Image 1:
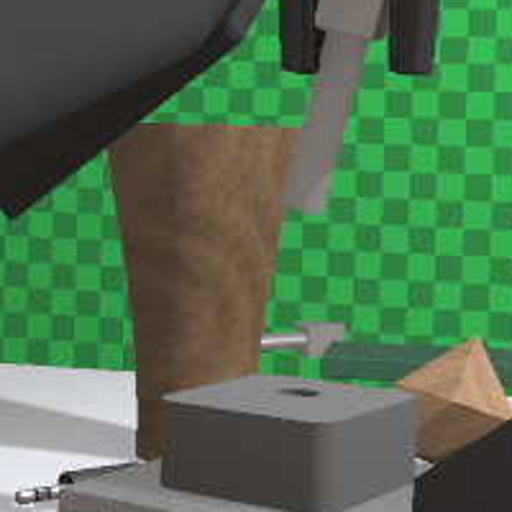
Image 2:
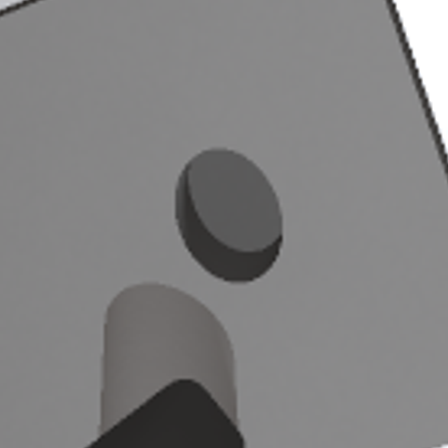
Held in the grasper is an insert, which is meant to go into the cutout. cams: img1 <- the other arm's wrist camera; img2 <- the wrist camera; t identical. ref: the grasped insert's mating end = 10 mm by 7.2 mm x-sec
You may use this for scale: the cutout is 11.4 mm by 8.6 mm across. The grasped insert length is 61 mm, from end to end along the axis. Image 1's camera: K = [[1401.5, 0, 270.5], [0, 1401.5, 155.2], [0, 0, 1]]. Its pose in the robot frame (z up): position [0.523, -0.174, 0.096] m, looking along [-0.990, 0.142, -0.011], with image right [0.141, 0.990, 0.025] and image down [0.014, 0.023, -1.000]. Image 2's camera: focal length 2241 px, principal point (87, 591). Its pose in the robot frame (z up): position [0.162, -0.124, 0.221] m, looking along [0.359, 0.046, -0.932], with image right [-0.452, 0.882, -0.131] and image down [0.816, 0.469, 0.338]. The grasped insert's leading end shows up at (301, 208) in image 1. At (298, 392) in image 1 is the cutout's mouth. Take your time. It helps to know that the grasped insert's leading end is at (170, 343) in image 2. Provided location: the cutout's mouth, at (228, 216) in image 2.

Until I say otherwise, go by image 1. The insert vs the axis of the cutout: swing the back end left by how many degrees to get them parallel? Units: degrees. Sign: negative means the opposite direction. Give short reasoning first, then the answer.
Leading end at (301, 208)
30 mm back along its center line: (334, 86)
If it were straight, that would be at (304, 81)
The difference has a component of 29.8 px right
At about 4.29 px/mm, that's 29.8 / 4.29 = 6.9 mm
Its back end leans asin(6.9 / 30) = 13° that way, so its leading end points left
Final answer: 13
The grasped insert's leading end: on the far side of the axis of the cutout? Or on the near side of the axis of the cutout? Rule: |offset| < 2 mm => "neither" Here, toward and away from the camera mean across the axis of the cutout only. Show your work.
Leading end at (301, 208), cutout at (298, 392)
Gap along the axis ≈ 43.3 mm
Pushed straight in, it lands at (296, 392)
Its miss has a component of 0.5 px to the near side
Scale that way ≈ 0.76 px/mm
Offset = 0.5 / 0.76 = 0.7 mm
Final answer: neither
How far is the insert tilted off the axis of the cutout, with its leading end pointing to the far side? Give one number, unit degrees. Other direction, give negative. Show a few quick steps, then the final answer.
If it were straight, the insert would be seen about 87° from end-on
It's seen about 79° from end-on
Its back end leans 87 - 79 = 8° to the near side, so its leading end points to the far side
Final answer: 8
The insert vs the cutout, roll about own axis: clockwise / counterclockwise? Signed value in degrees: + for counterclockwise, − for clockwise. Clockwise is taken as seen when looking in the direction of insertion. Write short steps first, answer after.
Across its leading end, its midline runs from (281, 202) to (321, 215)
Matched to the cutout, that would run from (284, 202) to (318, 215)
So it's rolled about 18° counterclockwise
Final answer: 18
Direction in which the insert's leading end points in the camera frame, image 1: [-0.25, 0.95, 0.16]
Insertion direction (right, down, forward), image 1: [-0.02, 1.00, 0.01]
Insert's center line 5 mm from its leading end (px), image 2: (170, 382)
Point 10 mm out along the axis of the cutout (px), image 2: (219, 239)
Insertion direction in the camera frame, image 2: [0.13, -0.34, 0.93]
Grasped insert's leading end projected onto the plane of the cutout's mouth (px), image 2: (220, 219)
